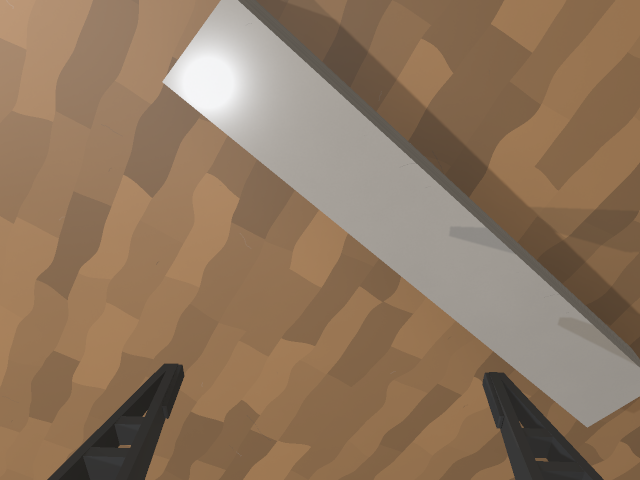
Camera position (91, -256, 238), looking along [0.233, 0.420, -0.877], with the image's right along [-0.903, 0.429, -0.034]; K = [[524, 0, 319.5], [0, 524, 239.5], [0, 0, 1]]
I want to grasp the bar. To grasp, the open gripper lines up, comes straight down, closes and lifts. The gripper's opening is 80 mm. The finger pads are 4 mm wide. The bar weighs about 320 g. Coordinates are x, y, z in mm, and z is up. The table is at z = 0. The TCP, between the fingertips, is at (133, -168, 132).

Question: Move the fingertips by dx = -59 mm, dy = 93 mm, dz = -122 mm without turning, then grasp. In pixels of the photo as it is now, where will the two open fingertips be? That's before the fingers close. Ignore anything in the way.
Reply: (436, 296) and (591, 300)

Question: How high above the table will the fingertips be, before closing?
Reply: 10 mm

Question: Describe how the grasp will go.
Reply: It swings in the fingers, since they grip too far from its center of mass.
